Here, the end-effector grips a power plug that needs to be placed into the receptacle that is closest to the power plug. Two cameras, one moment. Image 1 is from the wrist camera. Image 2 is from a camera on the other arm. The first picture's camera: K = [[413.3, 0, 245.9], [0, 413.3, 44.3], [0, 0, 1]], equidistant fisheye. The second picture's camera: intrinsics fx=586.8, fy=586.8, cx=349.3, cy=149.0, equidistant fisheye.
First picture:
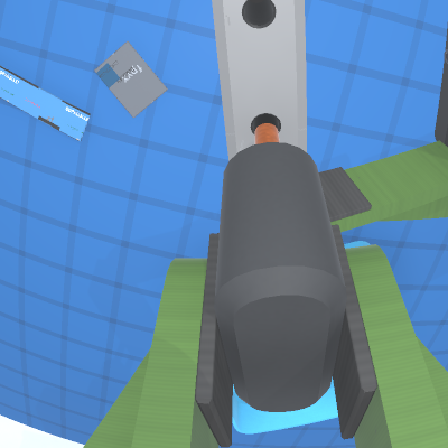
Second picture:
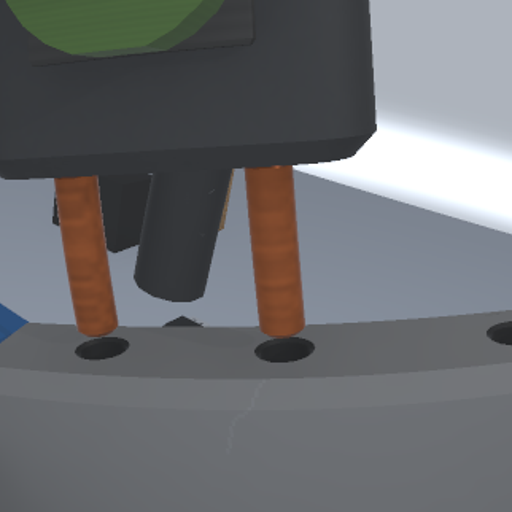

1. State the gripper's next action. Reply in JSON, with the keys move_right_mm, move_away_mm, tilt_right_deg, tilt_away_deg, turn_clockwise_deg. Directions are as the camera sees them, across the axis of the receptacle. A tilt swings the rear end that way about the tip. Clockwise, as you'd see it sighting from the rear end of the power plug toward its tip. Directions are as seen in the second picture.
{"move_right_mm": 0.0, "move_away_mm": 0.0, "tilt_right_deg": 0, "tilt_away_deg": 0, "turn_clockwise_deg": 0}

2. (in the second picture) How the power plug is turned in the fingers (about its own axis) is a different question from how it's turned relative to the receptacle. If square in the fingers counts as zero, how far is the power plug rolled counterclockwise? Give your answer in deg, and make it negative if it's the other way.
0
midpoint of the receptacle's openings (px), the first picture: (268, 166)
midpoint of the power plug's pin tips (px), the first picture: (268, 172)
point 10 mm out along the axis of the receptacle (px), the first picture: (270, 198)
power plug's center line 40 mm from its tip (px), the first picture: (282, 355)
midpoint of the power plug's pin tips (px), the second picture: (186, 332)
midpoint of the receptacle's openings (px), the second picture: (189, 350)
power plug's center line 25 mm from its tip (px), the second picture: (159, 71)
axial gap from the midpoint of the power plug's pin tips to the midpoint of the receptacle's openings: 2 mm
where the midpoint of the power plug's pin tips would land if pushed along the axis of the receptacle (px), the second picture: (189, 350)
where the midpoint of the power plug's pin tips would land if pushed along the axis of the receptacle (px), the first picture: (268, 166)
